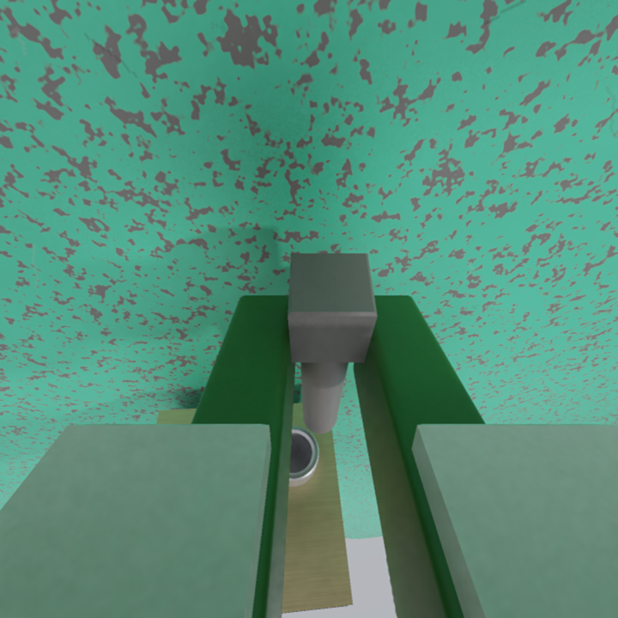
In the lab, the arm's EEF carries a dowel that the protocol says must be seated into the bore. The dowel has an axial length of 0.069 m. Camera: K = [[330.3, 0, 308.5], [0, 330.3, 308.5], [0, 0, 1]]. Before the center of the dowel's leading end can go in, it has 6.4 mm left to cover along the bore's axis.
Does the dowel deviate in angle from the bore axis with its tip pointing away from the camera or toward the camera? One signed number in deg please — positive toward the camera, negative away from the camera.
-2
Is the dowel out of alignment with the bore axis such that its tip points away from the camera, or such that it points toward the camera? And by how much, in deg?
away, 2°
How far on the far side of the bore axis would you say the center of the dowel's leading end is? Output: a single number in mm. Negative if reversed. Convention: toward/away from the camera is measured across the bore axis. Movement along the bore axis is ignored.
11
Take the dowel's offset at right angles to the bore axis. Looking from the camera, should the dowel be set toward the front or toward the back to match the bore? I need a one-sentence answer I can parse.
It should be set toward the front.
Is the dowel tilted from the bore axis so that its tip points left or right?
right
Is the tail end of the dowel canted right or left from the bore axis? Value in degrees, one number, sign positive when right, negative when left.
-3
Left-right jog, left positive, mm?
7 mm
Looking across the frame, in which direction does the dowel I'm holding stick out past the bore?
To the right.
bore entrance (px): (293, 451)
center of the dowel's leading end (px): (320, 416)
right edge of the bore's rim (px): (312, 455)
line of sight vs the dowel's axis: 18°
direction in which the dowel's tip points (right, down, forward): [0.00, 0.59, 0.80]
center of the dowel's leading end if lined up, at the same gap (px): (293, 446)
